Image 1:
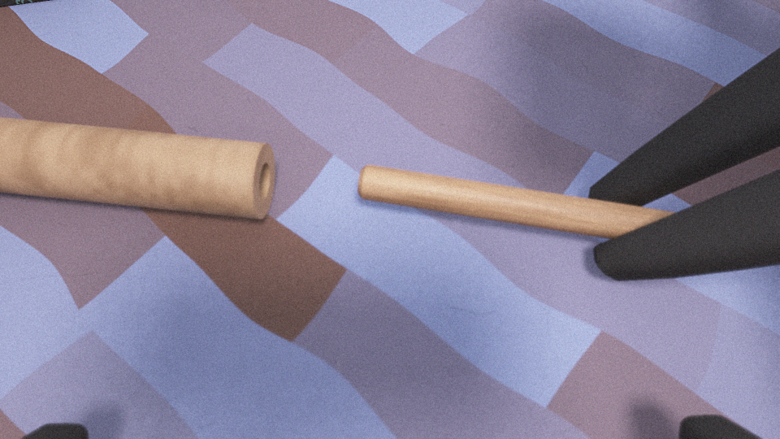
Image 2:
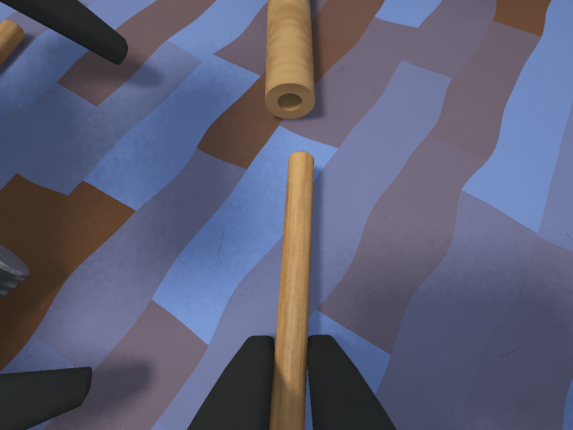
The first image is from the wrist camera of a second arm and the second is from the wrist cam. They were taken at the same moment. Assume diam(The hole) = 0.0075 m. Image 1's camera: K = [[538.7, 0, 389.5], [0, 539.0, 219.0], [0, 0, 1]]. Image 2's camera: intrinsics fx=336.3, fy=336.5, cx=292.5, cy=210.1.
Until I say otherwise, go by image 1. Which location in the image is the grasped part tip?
(360, 181)
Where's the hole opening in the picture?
(264, 181)
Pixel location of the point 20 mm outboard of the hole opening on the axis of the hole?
(362, 191)
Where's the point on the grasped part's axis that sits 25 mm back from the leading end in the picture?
(481, 200)
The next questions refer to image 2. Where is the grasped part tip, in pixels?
(301, 156)
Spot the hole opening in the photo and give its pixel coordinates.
(289, 102)
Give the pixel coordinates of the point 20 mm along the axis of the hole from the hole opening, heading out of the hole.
(290, 157)
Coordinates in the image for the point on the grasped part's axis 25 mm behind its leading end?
(297, 238)
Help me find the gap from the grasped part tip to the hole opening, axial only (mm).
19.0
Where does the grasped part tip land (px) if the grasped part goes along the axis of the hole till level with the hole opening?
(300, 104)
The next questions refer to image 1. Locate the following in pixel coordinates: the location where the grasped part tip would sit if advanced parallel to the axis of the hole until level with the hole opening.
(269, 172)
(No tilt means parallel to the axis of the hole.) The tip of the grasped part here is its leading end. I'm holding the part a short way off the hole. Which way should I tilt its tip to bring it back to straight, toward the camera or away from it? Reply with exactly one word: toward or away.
toward
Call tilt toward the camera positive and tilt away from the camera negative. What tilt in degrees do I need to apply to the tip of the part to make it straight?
+2°
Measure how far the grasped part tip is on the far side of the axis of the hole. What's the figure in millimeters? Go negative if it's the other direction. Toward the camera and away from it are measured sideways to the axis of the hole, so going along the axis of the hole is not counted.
2.7
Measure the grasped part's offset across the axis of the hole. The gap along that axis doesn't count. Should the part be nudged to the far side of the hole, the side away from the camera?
No
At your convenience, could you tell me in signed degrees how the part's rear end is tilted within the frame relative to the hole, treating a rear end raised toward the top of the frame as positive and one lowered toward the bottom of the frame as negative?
-3°
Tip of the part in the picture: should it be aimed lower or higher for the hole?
lower
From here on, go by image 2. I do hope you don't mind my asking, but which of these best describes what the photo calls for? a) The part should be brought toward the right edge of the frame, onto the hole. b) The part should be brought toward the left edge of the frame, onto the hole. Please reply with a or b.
b
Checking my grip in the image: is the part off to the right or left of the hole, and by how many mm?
Right, 3.1 mm
